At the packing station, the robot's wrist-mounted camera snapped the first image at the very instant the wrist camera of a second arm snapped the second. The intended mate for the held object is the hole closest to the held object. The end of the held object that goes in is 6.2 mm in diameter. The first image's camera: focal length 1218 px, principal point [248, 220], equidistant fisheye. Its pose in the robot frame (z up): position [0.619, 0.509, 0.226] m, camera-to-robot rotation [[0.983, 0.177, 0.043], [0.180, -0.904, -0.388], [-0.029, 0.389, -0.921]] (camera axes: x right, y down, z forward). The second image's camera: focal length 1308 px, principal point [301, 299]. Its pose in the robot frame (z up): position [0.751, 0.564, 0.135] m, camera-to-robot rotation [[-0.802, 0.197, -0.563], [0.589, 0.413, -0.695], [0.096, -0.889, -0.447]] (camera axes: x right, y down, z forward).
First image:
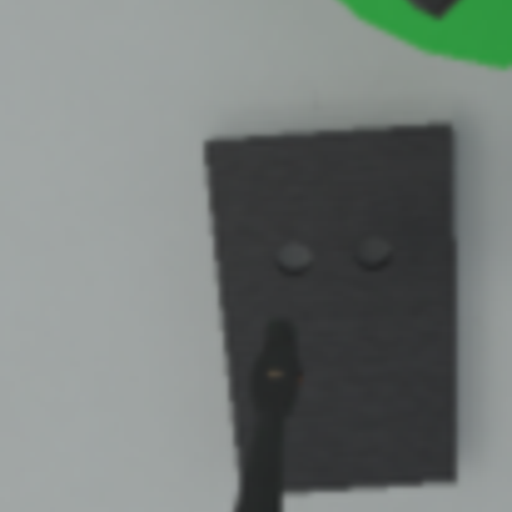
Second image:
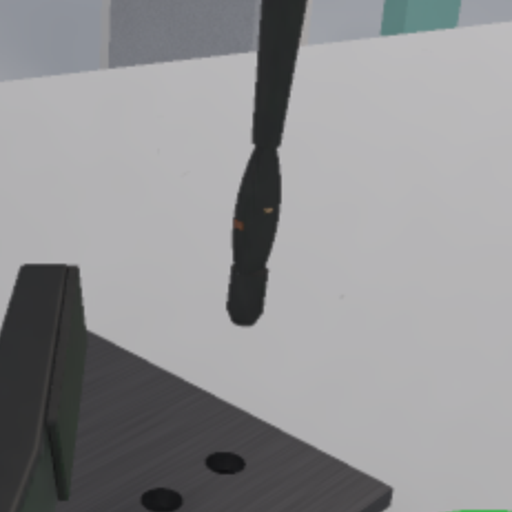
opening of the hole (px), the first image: [293, 260]
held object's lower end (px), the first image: [282, 327]
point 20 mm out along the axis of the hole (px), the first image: [294, 306]
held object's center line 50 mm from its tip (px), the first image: [261, 491]
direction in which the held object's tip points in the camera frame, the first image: [0.08, -0.39, 0.92]
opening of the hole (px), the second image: [225, 463]
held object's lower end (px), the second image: [243, 321]
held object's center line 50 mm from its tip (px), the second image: [281, 23]
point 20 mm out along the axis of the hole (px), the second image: [233, 363]
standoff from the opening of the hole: 27 mm
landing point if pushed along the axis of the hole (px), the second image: [231, 457]
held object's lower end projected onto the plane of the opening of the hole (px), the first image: [282, 263]
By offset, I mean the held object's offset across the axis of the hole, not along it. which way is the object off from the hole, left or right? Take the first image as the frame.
left
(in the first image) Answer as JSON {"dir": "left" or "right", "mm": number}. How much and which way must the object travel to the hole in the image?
{"dir": "right", "mm": 2}
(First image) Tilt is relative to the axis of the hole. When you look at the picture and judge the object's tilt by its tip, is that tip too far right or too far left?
The tip is too far right.
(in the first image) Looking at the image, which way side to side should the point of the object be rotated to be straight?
Left
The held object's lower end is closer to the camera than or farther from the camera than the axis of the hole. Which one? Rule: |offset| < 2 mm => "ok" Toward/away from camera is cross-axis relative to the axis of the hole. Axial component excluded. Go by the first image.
ok
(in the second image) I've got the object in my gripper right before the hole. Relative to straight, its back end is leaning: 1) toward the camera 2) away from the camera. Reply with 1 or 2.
2
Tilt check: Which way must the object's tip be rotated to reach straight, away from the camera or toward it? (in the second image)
The tip must be rotated 2° away from the camera.
